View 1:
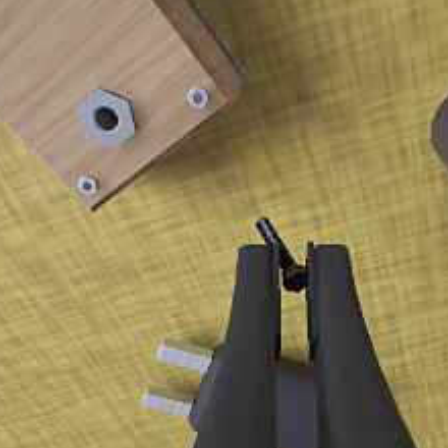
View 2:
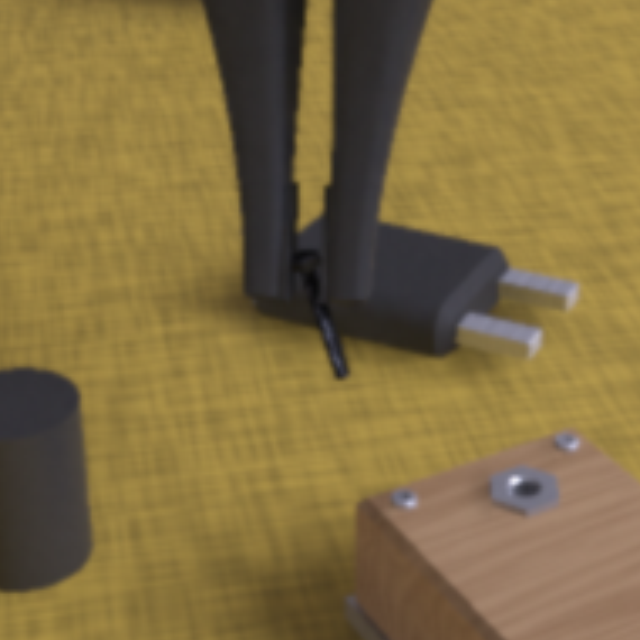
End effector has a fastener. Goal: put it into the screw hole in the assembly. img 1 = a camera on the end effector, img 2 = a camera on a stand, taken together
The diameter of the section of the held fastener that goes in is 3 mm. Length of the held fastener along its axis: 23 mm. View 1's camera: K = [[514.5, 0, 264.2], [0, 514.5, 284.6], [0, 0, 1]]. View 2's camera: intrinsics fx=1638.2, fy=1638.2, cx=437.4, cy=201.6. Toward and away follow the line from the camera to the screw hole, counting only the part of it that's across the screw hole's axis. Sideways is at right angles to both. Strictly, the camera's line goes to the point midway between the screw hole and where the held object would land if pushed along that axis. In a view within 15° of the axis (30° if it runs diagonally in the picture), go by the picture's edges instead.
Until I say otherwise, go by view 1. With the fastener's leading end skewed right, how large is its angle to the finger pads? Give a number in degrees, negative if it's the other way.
-16.0
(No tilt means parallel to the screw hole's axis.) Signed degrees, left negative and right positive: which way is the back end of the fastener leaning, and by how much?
+14.9°
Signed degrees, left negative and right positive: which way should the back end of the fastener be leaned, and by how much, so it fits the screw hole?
-14.9°
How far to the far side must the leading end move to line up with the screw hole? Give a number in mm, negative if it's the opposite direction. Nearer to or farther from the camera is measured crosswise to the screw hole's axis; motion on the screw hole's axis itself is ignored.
-6.6
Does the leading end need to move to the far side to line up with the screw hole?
No
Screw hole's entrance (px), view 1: [106, 119]
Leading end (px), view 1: [262, 222]
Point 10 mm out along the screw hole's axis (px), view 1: [92, 135]
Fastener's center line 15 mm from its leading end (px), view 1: [284, 258]
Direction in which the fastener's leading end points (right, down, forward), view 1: [-0.28, -0.54, 0.79]
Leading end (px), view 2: [342, 376]
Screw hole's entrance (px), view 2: [524, 487]
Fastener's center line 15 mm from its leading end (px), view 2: [317, 298]
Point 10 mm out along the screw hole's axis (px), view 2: [527, 433]
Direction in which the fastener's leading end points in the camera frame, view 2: [0.26, 0.88, 0.39]
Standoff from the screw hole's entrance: 6.3 mm
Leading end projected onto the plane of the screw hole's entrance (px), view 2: [343, 408]
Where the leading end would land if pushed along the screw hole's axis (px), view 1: [262, 209]
